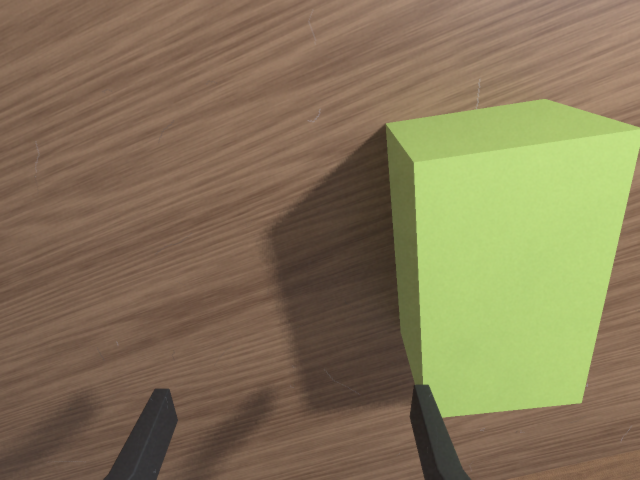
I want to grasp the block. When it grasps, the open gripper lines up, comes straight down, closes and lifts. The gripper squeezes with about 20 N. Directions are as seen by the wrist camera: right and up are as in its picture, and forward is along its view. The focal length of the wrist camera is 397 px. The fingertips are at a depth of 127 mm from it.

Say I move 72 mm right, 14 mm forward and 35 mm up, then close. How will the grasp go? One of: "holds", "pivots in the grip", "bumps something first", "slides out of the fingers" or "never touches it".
holds
